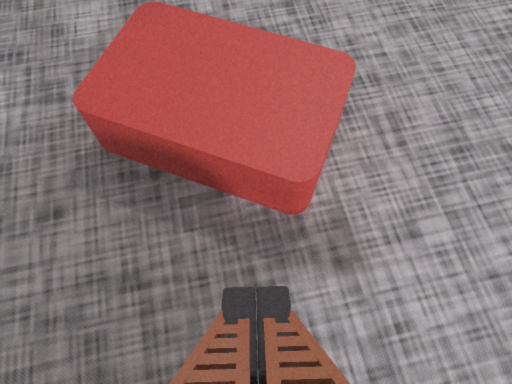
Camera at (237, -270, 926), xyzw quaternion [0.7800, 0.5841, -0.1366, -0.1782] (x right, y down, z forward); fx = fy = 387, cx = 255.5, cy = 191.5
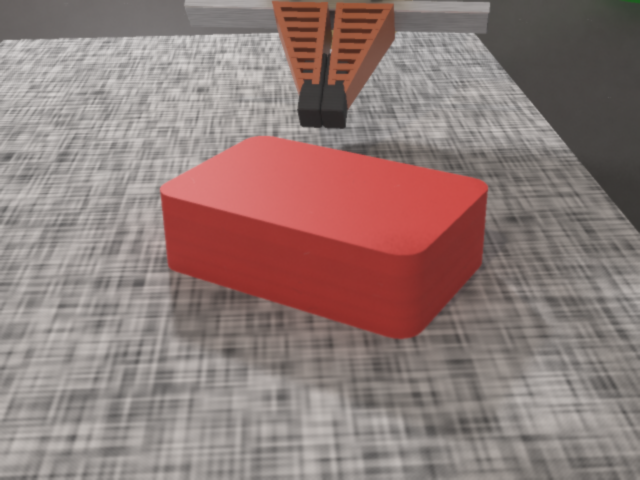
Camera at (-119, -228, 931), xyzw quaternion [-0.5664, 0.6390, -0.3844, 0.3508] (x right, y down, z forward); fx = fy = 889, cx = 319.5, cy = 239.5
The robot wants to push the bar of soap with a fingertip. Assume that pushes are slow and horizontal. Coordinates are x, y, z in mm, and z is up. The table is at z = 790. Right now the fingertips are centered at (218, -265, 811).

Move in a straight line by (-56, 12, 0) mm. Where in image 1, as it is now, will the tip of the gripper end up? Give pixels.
(244, 139)

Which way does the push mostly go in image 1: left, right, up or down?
up

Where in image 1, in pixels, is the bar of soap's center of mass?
(220, 103)

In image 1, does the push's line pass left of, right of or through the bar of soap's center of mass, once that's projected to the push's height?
Right of it

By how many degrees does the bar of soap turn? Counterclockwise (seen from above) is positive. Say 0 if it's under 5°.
15
